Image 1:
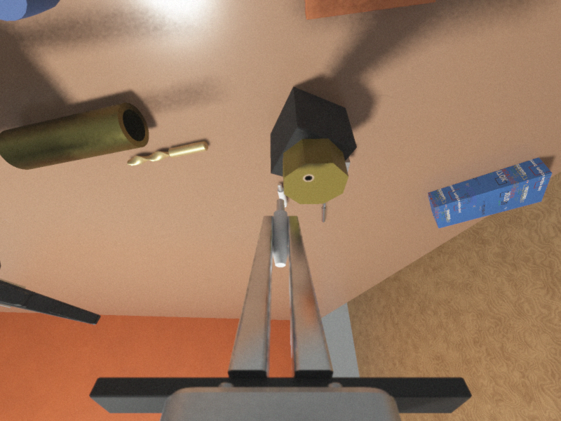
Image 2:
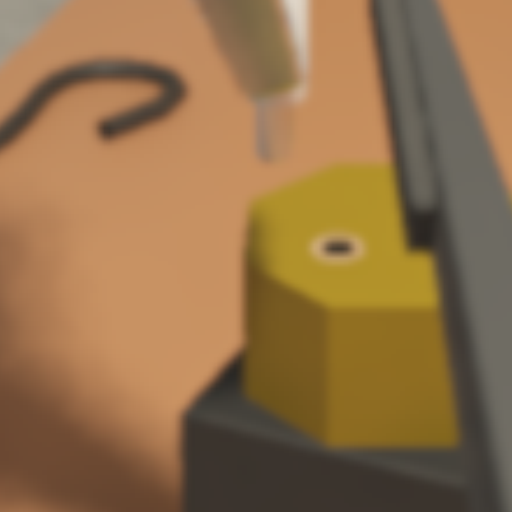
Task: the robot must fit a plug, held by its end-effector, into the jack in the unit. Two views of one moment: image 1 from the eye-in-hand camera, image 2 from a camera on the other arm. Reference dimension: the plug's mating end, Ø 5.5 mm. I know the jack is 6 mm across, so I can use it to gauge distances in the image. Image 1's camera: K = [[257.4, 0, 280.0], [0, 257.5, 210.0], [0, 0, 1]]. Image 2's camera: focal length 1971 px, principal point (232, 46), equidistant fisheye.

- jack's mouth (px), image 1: (308, 178)
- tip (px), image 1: (280, 200)
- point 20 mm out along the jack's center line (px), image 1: (310, 198)
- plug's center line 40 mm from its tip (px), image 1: (280, 254)
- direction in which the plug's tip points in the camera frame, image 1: [0.00, -0.84, 0.55]
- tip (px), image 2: (273, 157)
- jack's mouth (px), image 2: (337, 248)
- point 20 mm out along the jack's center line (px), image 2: (338, 141)
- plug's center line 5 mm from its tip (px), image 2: (274, 128)
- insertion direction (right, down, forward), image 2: [0.02, 0.92, 0.40]
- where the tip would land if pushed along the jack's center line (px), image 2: (275, 318)
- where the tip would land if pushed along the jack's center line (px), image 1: (279, 170)
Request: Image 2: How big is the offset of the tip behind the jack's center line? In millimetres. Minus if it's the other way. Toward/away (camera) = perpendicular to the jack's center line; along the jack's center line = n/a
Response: -23
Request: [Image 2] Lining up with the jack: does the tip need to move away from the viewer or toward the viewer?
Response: away
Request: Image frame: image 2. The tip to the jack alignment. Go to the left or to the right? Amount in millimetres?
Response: right, 10 mm
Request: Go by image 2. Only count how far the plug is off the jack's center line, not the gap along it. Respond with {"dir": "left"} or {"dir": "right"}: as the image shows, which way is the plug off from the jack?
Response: {"dir": "left"}
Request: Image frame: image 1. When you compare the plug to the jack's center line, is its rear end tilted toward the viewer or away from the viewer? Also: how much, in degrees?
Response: away, 1°
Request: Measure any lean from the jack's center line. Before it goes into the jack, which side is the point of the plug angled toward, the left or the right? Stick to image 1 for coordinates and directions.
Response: It's angled toward the right.
